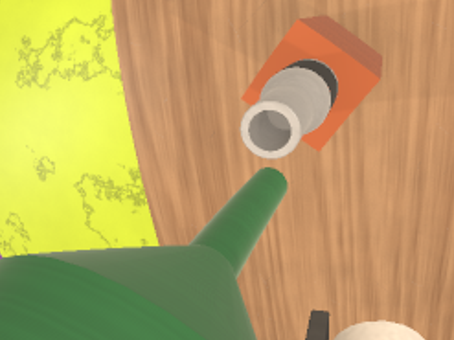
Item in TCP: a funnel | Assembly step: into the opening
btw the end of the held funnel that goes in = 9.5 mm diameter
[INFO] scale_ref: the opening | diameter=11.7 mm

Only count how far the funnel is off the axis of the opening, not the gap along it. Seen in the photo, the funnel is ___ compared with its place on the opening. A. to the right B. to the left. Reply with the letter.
A

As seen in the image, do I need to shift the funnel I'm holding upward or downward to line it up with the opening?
upward

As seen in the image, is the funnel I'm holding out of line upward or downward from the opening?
downward

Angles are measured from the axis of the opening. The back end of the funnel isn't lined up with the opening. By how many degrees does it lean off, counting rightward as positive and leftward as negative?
-7°

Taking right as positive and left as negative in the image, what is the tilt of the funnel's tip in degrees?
7°

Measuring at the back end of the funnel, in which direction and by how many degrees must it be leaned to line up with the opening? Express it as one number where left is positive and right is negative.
-7°

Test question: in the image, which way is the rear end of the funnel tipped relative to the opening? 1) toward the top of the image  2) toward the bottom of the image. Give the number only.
2

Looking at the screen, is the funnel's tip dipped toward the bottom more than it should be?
No
